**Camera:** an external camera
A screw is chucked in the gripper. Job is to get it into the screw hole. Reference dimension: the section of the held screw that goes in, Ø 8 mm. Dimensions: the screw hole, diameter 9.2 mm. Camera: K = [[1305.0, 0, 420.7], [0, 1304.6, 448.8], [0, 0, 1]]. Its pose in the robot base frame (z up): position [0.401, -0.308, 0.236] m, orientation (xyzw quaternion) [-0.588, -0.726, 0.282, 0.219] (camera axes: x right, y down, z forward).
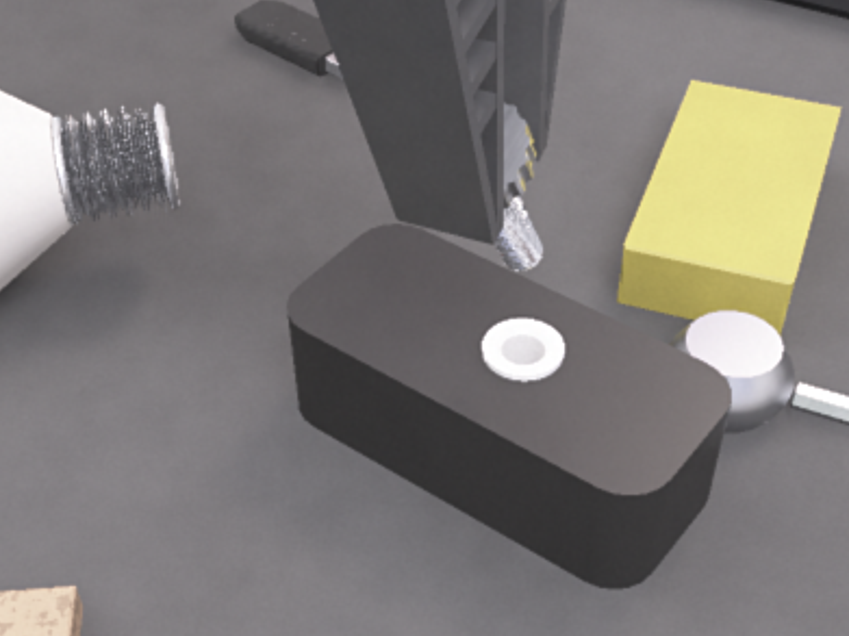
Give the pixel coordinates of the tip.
(522, 252)
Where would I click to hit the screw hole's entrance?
(523, 346)
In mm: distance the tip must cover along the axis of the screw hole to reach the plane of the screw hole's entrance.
24.0 mm
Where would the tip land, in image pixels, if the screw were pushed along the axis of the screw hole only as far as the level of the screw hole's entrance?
(517, 344)
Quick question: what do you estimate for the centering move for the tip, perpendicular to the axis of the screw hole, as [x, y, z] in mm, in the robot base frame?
[0.3, 1.3, 0.0]
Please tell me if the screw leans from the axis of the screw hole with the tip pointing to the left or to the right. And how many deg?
12° right
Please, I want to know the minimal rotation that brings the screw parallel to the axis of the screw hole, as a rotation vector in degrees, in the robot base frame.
[-9, -30, 0]
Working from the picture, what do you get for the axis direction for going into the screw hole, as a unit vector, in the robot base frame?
[0.00, 0.00, -1.00]
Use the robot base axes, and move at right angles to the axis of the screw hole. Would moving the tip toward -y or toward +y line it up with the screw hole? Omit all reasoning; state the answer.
+y
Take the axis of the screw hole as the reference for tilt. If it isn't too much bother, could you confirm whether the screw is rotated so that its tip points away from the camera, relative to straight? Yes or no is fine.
Yes
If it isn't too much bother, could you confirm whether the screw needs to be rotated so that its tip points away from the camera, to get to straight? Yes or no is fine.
No
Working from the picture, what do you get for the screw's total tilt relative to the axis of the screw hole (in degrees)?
31
